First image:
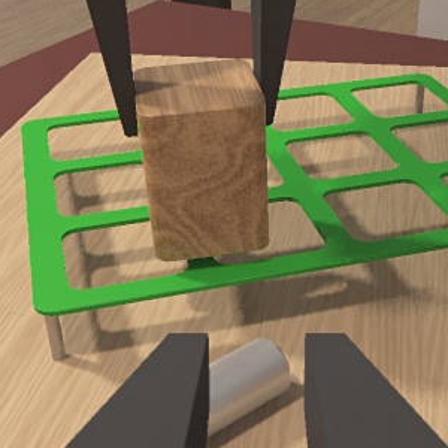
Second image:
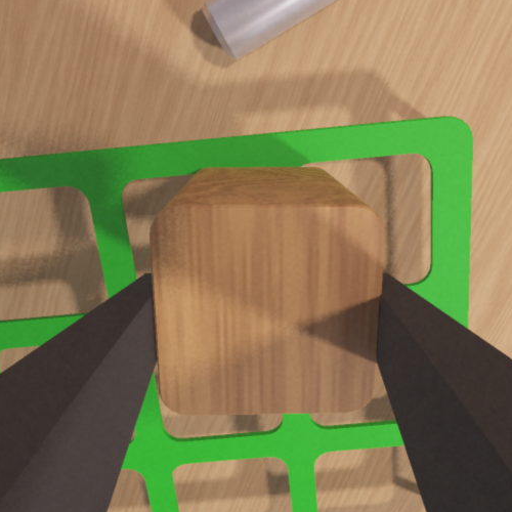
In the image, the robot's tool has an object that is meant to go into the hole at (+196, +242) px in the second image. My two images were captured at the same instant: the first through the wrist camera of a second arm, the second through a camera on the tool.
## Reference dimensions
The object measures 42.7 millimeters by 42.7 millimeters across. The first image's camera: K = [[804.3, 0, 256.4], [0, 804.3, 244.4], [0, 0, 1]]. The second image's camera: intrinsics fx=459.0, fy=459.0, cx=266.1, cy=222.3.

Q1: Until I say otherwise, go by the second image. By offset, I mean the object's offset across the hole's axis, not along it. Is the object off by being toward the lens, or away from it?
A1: Toward the lens, 9 mm.
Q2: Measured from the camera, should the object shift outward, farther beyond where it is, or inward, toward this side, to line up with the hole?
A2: Outward
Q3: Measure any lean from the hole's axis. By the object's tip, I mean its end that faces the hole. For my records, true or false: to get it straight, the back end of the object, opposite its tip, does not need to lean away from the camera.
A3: False
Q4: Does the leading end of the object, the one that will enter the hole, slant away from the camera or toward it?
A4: away
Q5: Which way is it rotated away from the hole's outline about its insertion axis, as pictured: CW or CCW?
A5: CW
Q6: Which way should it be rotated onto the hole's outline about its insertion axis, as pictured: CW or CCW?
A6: CCW
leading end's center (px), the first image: (207, 225)
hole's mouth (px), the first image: (259, 228)
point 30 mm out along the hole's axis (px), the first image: (258, 160)
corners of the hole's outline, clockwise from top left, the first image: (193, 210), (296, 194), (331, 248), (218, 267)
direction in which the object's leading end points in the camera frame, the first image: [0.03, 0.83, 0.56]
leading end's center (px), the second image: (262, 235)
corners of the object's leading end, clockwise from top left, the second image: (190, 167), (332, 166), (328, 299), (195, 300)
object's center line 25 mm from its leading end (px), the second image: (264, 261)
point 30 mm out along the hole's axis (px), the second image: (181, 277)
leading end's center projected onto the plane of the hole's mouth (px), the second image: (262, 230)
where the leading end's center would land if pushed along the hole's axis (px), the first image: (208, 239)
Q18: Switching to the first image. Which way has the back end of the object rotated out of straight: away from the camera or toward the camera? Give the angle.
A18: Toward the camera, 2°
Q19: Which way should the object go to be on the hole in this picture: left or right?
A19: right
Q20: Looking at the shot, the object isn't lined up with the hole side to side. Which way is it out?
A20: Left
